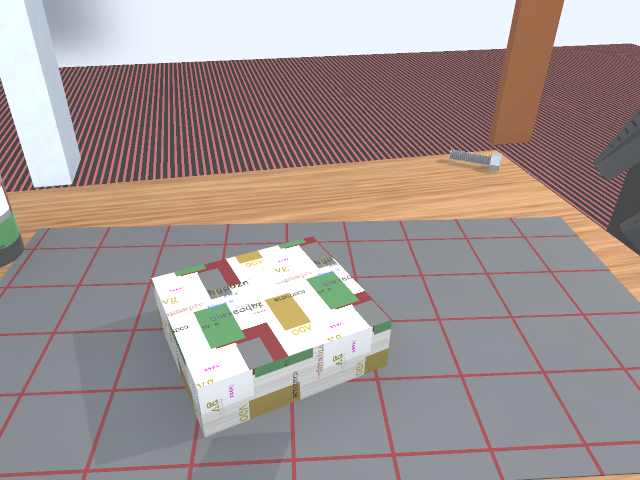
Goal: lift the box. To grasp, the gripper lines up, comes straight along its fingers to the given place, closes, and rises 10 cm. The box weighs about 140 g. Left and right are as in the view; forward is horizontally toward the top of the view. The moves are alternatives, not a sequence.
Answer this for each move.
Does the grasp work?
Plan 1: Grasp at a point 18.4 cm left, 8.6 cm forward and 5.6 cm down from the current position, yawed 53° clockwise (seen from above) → No.
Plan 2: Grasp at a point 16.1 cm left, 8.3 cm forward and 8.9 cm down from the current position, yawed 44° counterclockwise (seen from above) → No.
